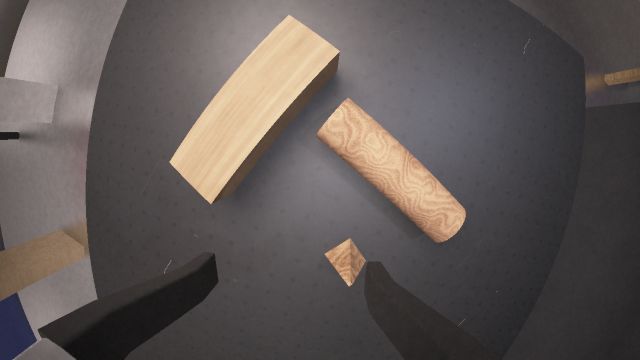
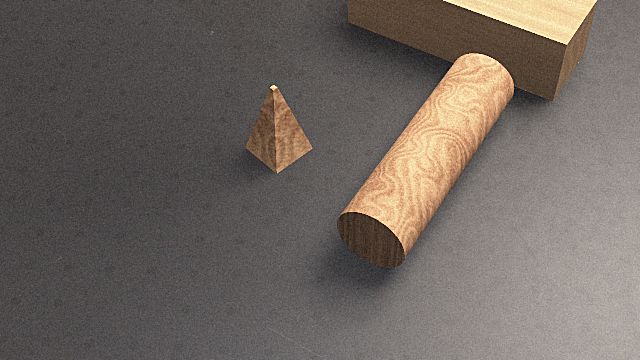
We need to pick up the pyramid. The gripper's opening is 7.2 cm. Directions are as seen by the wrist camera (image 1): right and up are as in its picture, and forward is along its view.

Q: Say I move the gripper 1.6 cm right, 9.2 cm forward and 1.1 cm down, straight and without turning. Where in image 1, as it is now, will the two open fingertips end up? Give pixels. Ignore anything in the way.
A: (278, 245) and (364, 248)

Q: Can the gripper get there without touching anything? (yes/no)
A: yes
